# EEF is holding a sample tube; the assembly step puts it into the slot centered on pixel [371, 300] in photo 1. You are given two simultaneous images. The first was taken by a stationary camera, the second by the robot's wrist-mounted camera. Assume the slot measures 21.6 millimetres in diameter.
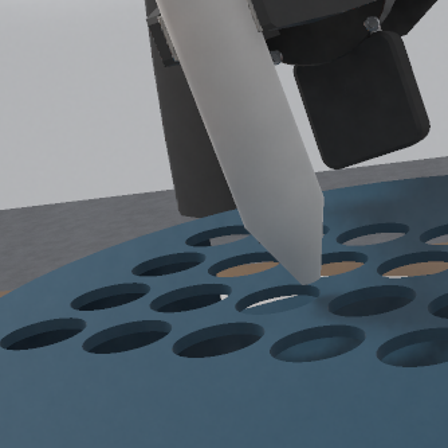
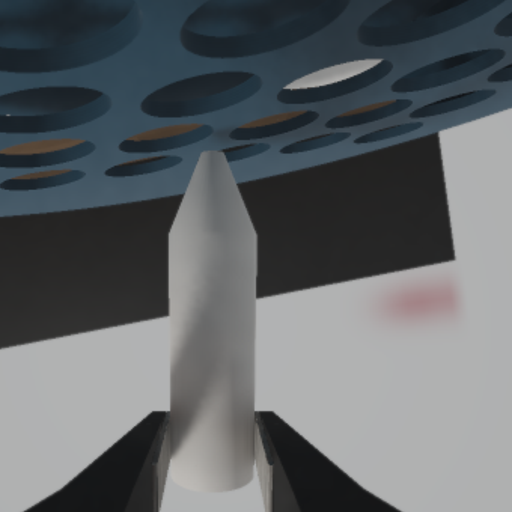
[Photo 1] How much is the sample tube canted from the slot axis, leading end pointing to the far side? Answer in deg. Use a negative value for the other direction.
-1.9
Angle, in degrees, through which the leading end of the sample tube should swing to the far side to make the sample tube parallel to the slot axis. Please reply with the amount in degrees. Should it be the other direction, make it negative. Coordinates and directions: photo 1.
1.9
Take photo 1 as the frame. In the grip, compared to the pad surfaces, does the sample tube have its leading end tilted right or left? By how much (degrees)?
0.0°
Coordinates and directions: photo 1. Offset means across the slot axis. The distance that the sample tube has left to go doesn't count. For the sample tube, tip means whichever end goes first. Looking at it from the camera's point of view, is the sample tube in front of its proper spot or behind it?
behind
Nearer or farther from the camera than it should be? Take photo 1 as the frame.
farther
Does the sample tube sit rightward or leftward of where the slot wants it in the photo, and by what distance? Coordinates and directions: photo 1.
Leftward, 13.8 mm
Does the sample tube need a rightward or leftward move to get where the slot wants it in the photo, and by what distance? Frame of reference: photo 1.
Rightward, 13.8 mm
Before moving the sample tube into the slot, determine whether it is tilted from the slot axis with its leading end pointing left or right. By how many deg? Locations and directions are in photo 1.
Right, 11.0°
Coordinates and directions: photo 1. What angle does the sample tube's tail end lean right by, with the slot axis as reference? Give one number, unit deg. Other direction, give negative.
-11.0
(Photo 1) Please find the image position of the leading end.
(310, 280)
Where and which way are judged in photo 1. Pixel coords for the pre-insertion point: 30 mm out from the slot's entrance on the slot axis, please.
(352, 179)
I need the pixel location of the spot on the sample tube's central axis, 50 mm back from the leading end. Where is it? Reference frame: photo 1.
(237, 90)
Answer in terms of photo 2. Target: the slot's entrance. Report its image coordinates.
(273, 126)
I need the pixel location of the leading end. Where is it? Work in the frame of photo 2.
(212, 152)
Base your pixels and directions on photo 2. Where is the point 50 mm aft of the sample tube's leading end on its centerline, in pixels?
(212, 368)
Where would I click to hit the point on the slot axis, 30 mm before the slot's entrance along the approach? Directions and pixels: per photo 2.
(295, 251)
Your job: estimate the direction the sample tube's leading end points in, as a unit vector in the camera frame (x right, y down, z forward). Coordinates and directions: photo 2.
[0.00, -0.99, -0.14]
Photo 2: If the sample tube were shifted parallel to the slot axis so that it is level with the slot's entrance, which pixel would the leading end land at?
(208, 132)
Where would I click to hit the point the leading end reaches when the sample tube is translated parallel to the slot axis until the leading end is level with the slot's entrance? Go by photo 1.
(313, 297)
